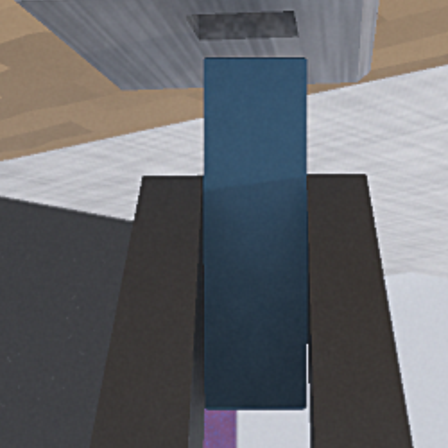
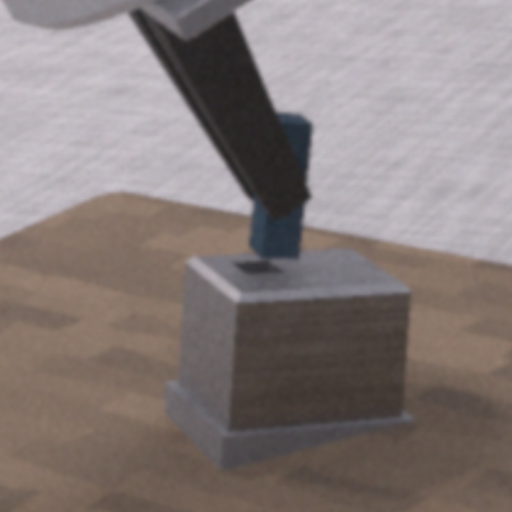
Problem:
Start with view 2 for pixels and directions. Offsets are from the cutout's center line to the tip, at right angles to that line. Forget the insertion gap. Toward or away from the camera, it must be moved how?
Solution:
Toward the camera
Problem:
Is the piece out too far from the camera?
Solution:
Yes
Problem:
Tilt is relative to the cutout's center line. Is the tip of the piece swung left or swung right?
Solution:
It's swung left.
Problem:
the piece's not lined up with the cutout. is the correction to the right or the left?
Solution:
to the left
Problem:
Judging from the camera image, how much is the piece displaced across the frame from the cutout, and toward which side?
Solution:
3.7 mm toward the right
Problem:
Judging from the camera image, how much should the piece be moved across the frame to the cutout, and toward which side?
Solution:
3.7 mm toward the left
